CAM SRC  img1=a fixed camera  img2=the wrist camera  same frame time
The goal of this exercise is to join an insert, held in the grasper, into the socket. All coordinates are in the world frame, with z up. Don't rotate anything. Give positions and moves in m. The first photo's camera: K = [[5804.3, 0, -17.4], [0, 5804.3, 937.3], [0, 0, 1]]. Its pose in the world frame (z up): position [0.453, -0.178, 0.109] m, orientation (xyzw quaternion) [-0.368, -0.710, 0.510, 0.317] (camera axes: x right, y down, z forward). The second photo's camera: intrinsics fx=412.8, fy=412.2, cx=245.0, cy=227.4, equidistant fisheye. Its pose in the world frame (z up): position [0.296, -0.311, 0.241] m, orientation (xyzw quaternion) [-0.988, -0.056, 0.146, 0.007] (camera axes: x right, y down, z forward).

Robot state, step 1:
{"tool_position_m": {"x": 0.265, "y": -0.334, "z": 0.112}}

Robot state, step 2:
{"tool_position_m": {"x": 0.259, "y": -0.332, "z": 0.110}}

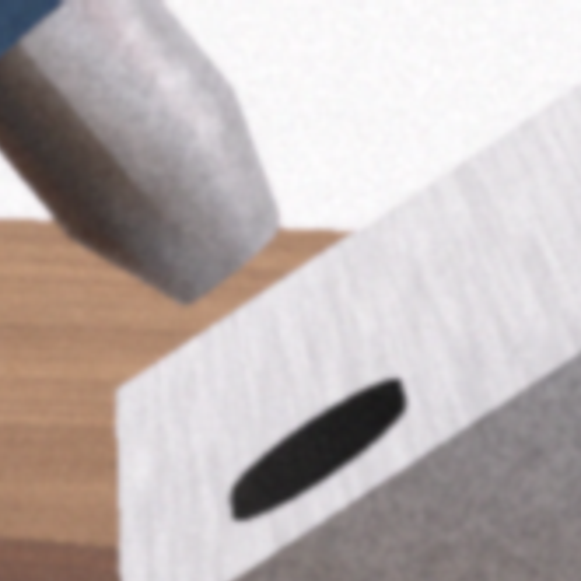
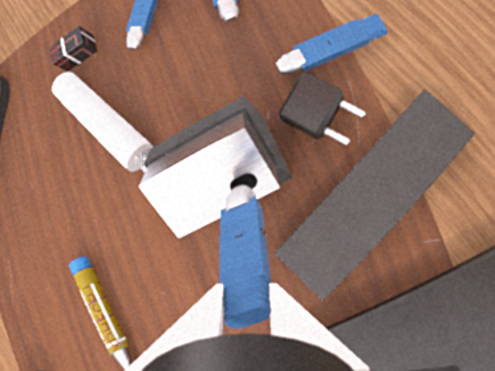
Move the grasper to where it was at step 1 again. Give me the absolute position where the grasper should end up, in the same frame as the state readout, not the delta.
{"x": 0.265, "y": -0.334, "z": 0.112}

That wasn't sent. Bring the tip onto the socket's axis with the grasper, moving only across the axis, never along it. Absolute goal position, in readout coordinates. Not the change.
{"x": 0.261, "y": -0.332, "z": 0.109}

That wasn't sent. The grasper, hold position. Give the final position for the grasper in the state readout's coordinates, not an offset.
{"x": 0.259, "y": -0.332, "z": 0.110}
